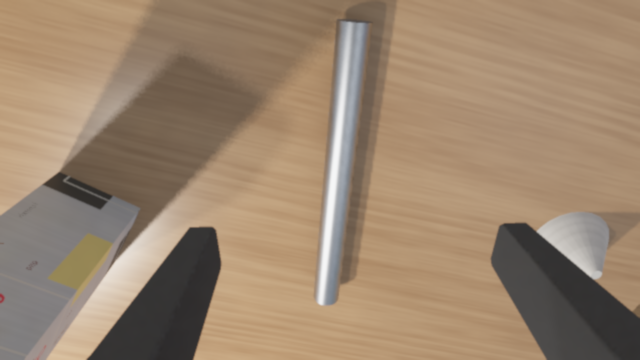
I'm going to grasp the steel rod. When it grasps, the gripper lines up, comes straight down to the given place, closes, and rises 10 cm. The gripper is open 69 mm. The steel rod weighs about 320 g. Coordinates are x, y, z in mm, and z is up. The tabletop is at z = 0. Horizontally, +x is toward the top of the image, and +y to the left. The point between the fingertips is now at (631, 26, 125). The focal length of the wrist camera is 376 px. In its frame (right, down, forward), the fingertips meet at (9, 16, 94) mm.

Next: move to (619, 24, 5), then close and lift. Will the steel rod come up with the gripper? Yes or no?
Yes
